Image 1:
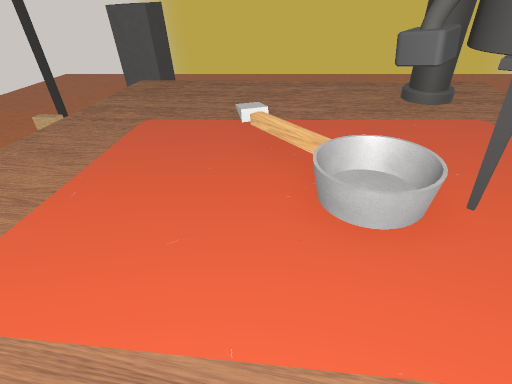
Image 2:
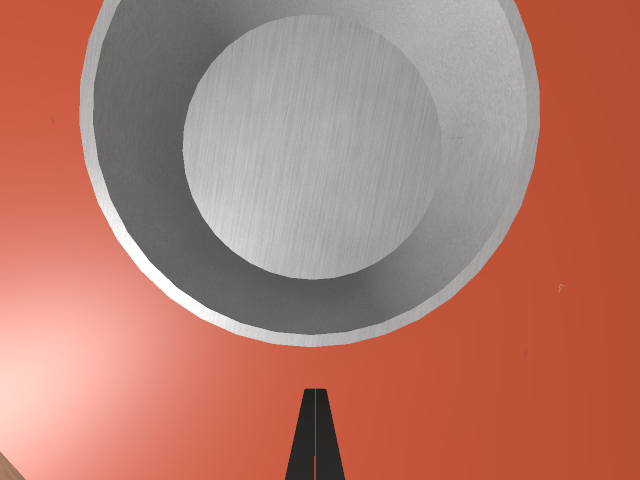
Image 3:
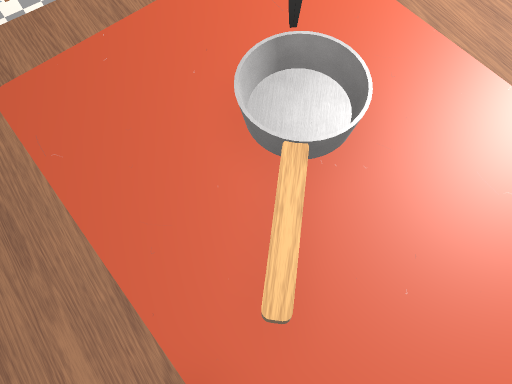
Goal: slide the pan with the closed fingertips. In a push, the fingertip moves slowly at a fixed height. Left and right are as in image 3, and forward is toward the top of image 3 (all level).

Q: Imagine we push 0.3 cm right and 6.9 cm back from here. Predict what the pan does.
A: It slides along with almost no turn.
